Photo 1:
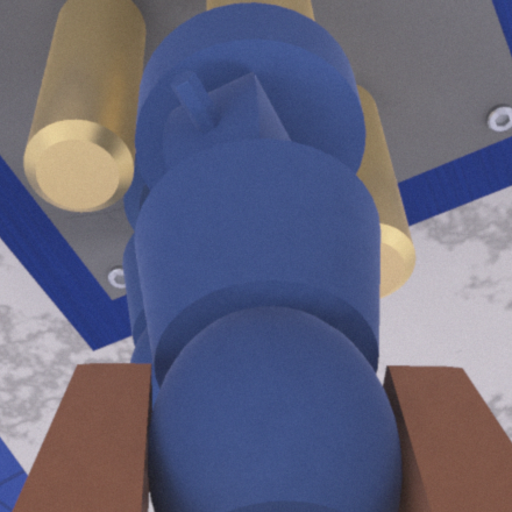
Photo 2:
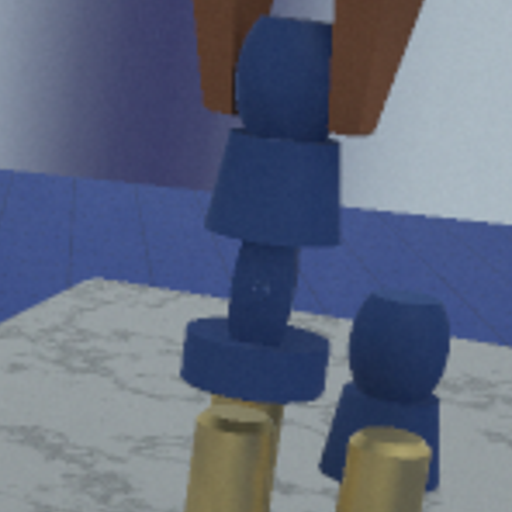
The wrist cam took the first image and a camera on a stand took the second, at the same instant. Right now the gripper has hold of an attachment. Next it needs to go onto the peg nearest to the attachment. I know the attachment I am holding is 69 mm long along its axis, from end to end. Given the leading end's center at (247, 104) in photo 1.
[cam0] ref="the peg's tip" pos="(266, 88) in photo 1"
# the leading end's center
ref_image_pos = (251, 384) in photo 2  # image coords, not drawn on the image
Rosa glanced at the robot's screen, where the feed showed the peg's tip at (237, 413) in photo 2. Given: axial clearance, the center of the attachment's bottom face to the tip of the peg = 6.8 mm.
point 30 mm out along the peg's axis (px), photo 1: (280, 220)
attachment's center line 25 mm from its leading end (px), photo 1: (255, 219)
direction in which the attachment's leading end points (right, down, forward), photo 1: [0.00, -0.65, 0.76]
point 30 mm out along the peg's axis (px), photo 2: (258, 262)
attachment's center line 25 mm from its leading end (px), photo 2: (268, 256)
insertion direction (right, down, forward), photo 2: [-0.11, 0.96, 0.27]
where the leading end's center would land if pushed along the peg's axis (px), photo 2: (246, 417)
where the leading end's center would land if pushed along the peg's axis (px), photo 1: (245, 78)
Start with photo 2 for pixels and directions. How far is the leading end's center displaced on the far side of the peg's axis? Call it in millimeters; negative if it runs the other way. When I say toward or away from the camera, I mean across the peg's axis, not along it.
-2.7
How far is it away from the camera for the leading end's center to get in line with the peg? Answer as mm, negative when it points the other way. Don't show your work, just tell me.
2.7
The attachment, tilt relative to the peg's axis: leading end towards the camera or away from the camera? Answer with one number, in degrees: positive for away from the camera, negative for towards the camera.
0
